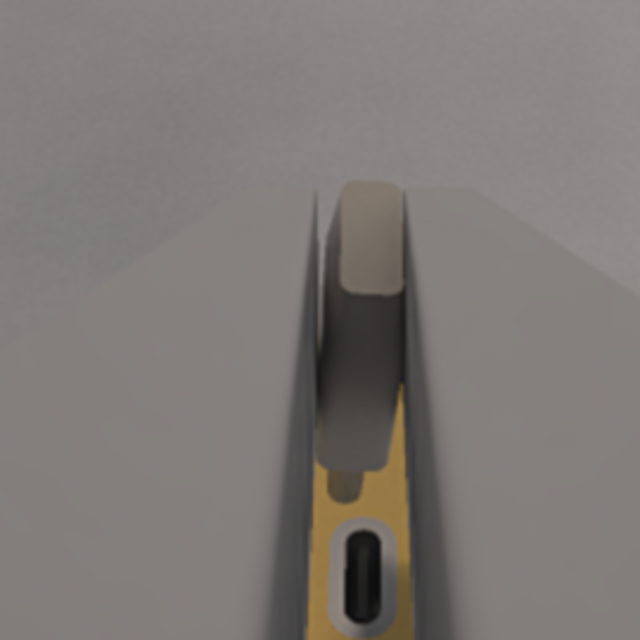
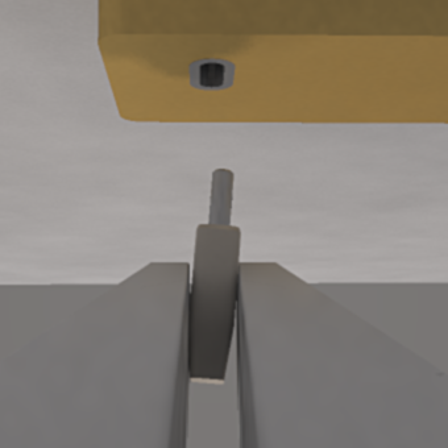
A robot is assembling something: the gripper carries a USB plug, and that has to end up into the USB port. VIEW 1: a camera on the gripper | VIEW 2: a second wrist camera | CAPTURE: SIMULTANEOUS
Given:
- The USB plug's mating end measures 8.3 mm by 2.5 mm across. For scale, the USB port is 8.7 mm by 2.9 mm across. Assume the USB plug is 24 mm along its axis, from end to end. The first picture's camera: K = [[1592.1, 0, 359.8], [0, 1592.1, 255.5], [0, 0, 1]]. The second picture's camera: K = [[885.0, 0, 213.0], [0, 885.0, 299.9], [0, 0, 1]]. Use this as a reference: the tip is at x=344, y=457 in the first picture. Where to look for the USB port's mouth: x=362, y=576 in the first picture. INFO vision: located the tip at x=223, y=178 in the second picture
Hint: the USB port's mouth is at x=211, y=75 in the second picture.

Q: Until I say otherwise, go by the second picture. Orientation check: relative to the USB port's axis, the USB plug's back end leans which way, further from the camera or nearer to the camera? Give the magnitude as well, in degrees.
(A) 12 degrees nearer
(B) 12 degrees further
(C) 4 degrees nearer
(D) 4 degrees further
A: C

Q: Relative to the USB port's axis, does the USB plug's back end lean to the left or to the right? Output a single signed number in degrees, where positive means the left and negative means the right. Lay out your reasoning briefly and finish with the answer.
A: Tip at x=223, y=178
20 mm back along its center line: x=210, y=345
If it were straight, that would be at x=223, y=346
The difference has a component of 13.2 px to the left
At about 8.6 px/mm, that's 13.2 / 8.6 = 1.5 mm
Its back end leans asin(1.5 / 20) = 4° that way, so its tip points to the right
=> 4

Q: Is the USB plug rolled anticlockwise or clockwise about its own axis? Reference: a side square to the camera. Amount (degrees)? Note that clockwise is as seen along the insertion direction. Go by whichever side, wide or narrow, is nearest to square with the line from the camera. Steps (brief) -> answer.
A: Across its tip, its midline runs from x=212, y=177 to x=233, y=179
Square to the camera, that would run from x=212, y=177 to x=233, y=179
So it's rolled about 0°
=> 0 degrees

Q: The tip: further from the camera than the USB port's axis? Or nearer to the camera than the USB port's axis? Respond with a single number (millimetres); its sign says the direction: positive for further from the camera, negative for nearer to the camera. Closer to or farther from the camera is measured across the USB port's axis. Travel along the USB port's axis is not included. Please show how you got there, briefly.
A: The second picture: tip at x=223, y=178, USB port at x=211, y=75
The first picture: tip at x=344, y=457, USB port at x=362, y=576
Let g be the gap along the axis, d the offset away from the second picture's camera, and s the offset to the right in the second picture
s ≈ 1.3 mm
In the second picture it looks 11.9 mm out along the axis: 0.95 g + 0.32 d = 11.9
In the first picture it looks 8.5 mm out along the axis: 0.55 g + 0.83 d - 0.01 s = 8.5
Solving: g = 11.7 mm, d = 2.5 mm
=> 2.5
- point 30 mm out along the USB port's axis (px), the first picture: x=363, y=309
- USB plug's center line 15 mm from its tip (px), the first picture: x=360, y=328
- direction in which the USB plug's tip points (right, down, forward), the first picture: [-0.08, 0.66, 0.75]
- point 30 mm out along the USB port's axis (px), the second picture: x=211, y=330
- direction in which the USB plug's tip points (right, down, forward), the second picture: [0.08, -0.99, 0.14]
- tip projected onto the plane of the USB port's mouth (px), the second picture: x=223, y=81
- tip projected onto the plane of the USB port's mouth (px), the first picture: x=345, y=551

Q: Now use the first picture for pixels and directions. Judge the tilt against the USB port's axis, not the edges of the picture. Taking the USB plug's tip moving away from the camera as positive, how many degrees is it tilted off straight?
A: 4°

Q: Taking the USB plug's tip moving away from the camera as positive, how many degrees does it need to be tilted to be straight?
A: -4°
